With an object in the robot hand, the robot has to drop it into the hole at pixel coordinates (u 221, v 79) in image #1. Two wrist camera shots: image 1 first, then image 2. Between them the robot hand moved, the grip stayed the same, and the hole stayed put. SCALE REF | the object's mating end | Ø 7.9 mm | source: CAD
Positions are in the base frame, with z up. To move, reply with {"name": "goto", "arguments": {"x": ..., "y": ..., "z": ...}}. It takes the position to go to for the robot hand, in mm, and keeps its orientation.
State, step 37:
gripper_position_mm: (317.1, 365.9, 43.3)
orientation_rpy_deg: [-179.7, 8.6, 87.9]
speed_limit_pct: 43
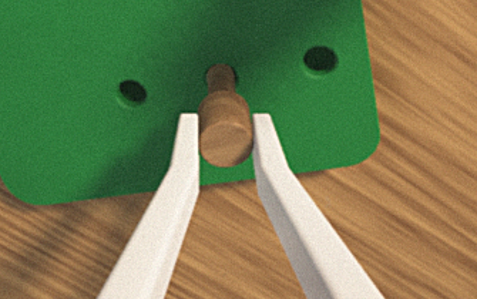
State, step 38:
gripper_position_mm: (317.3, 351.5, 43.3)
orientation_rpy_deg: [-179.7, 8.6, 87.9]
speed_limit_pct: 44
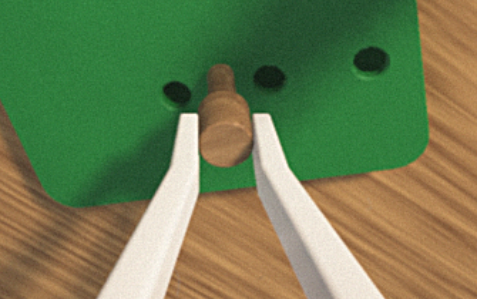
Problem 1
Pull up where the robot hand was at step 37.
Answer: (317.1, 365.9, 43.3)
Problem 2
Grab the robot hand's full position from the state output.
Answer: (317.3, 351.5, 43.3)
